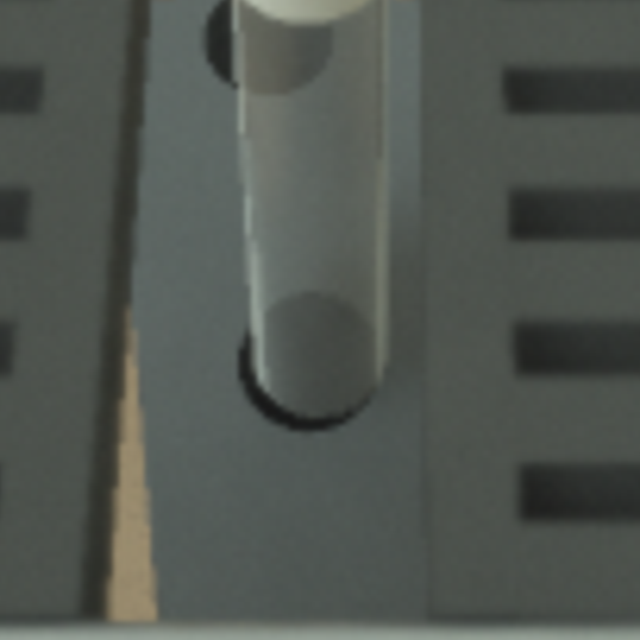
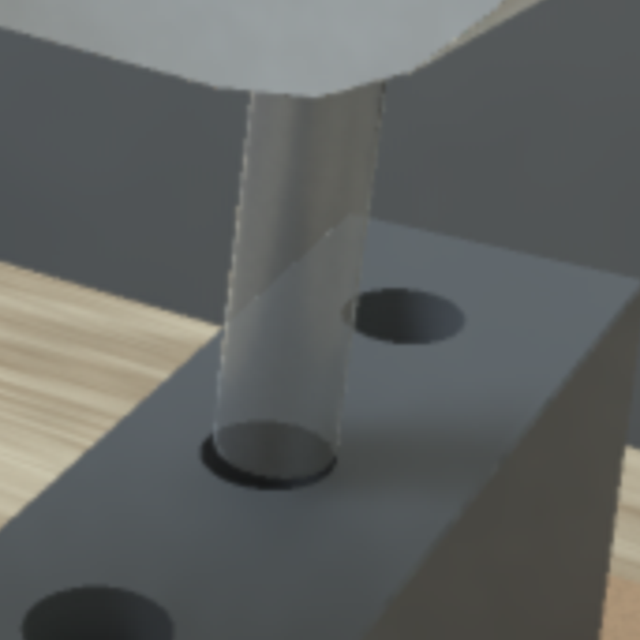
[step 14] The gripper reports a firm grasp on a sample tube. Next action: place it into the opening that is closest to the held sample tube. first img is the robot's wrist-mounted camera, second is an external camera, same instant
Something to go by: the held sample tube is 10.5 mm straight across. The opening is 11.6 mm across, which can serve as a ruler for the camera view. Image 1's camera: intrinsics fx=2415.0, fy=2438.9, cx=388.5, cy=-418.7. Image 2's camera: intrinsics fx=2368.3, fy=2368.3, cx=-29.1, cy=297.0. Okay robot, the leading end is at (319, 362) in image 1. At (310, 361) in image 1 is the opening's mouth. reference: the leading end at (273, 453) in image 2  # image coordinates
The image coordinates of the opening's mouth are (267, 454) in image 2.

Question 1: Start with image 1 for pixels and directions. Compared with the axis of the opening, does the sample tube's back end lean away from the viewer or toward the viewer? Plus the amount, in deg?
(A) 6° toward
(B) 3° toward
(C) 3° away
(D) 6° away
D
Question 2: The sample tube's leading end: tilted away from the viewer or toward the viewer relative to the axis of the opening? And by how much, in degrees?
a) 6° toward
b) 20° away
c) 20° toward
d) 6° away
a
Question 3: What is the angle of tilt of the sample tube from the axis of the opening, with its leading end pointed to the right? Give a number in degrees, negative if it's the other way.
-1
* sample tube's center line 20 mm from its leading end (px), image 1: (316, 222)
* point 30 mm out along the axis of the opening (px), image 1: (299, 185)
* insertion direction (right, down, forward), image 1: [0.00, 0.66, 0.75]
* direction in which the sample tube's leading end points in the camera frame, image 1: [-0.01, 0.73, 0.68]
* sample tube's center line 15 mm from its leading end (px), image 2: (293, 289)
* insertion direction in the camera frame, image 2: [0.01, 0.89, 0.45]
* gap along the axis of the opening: 0.0007 m
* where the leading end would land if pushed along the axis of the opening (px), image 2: (273, 459)
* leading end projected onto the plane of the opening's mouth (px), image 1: (319, 365)
